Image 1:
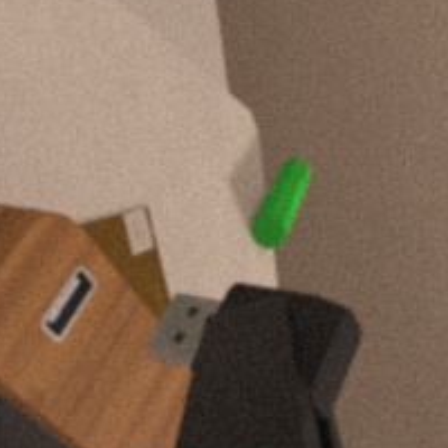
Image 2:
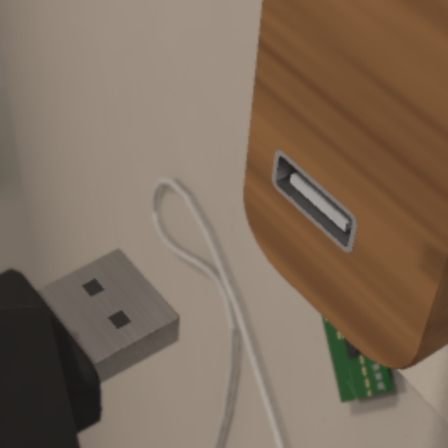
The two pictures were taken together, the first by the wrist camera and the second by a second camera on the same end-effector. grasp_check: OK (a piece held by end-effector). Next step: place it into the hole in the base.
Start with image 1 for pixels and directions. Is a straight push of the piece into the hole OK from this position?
Yes. It's lined up and straight, so slide it straight in.
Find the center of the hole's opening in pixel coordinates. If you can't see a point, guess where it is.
(69, 303)
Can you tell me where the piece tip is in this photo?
(165, 326)
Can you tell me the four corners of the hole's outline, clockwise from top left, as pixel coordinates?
(80, 268), (94, 284), (58, 338), (43, 323)
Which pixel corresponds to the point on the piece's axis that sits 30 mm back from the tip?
(317, 358)
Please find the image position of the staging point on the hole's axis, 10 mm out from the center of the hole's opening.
(108, 313)
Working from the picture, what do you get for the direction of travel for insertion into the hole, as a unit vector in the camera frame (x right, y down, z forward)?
[-0.84, -0.15, 0.52]
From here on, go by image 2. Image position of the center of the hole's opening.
(312, 200)
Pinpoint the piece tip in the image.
(149, 293)
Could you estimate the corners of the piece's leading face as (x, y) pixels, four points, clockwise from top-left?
(119, 246), (181, 316), (180, 341), (119, 271)
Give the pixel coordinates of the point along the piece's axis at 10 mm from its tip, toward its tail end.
(73, 333)
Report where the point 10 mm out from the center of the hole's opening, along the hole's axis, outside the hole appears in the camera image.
(245, 239)
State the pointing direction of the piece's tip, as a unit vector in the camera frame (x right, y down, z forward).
[0.86, -0.44, 0.26]
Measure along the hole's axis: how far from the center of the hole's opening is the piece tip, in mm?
23.5 mm
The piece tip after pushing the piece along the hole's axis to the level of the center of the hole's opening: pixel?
(312, 200)
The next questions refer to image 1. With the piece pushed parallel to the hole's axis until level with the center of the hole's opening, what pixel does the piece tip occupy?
(69, 302)
